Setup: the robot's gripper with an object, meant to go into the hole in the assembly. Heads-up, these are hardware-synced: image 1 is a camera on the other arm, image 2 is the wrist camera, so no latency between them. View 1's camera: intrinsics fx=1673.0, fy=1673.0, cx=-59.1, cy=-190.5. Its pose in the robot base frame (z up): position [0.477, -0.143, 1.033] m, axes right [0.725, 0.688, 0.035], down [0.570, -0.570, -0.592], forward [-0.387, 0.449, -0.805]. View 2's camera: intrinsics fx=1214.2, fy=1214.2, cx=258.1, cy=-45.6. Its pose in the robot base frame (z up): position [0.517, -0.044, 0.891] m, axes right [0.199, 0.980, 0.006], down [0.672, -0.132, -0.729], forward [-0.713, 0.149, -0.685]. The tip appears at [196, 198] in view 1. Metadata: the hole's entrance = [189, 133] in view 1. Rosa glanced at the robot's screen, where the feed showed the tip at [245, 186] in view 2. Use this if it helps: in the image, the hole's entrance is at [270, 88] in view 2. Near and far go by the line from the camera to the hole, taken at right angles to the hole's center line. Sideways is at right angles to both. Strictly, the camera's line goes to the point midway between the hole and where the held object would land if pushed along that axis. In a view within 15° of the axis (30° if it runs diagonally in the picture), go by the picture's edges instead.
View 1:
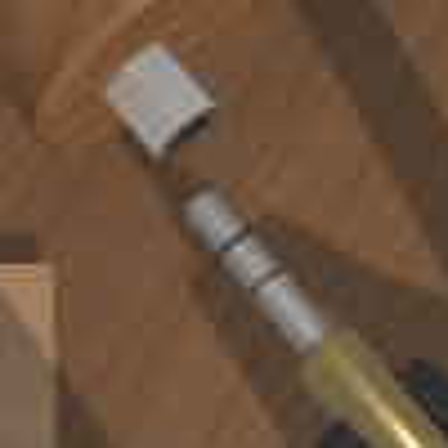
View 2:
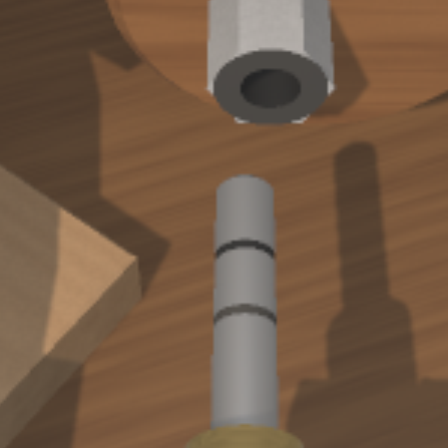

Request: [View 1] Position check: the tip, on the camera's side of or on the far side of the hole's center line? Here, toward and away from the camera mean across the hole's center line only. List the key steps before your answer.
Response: View 1: tip at [196, 198], hole at [189, 133]
View 2: tip at [245, 186], hole at [270, 88]
Let g be the gap along the axis, d the offset away from view 1's camera, and s the offset to the right in view 1
s ≈ -5.9 mm
In view 1 it looks 8.5 mm out along the axis: 0.97 g + 0.24 d = 8.5
In view 2 it looks 10.8 mm out along the axis: 0.76 g + 0.6 d - 0.24 s = 10.8
Solving: g = 7.1 mm, d = 6.6 mm
Answer: far side
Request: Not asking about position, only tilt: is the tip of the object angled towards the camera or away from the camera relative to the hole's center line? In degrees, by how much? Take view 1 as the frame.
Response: 0 deg
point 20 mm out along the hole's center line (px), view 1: [273, 231]
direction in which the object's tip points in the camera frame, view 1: [-0.58, -0.67, 0.47]
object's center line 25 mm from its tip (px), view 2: [244, 401]
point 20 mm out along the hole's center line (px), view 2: [273, 243]
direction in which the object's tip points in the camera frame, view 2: [-0.01, -0.68, 0.73]
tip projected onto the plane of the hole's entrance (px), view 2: [245, 135]
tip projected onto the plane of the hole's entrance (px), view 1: [168, 164]
